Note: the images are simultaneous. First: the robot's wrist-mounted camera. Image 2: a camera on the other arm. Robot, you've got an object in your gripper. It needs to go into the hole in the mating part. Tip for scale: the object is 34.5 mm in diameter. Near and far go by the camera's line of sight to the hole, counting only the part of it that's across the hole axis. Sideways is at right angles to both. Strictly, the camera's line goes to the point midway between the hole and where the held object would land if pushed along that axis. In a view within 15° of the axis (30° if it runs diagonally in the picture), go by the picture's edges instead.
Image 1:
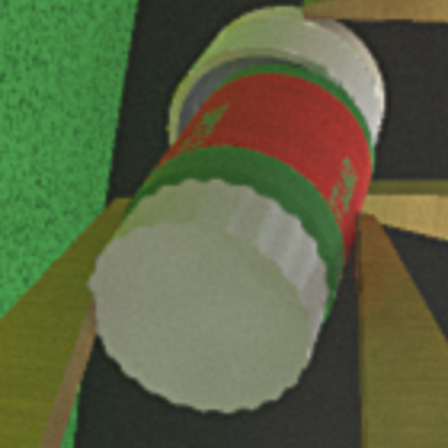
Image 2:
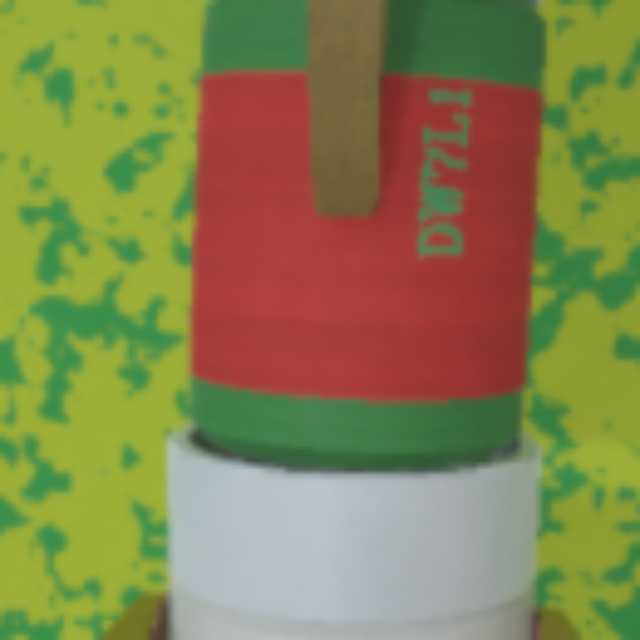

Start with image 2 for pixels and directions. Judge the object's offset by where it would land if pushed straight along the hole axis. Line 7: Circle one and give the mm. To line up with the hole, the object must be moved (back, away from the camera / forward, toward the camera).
Back, away from the camera, 4 mm
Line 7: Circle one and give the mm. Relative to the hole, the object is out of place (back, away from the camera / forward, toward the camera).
Forward, toward the camera, 4 mm
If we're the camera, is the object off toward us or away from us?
toward us
